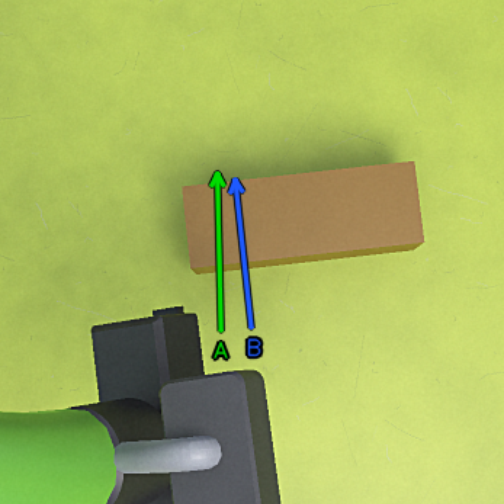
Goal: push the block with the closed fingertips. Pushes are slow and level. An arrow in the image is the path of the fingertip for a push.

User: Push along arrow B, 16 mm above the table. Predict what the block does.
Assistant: It slides, and turns clockwise by about 45° (seen from above).
